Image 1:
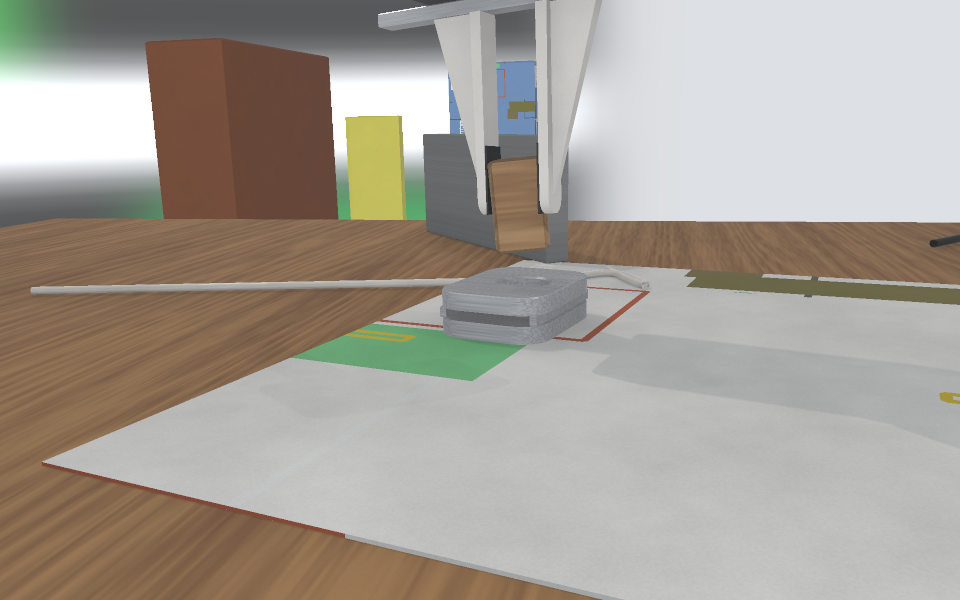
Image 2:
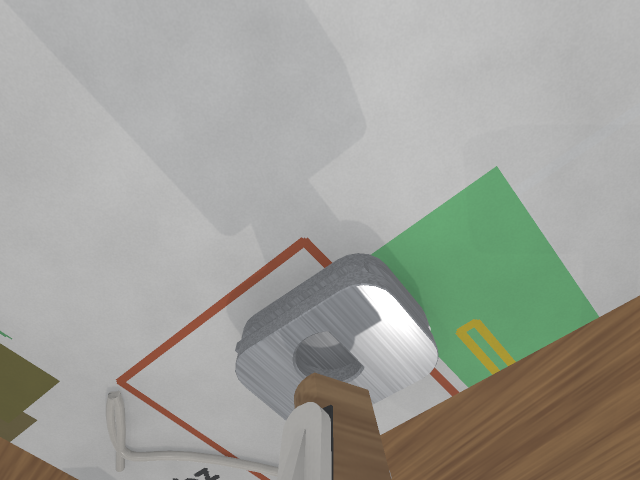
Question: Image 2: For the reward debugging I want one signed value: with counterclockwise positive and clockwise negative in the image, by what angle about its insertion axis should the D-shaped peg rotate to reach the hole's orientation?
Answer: -24°
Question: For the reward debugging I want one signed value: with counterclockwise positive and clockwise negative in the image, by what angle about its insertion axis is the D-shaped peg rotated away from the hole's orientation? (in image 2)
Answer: 24°
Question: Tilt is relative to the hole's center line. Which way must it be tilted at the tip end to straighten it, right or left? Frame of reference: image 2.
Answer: right
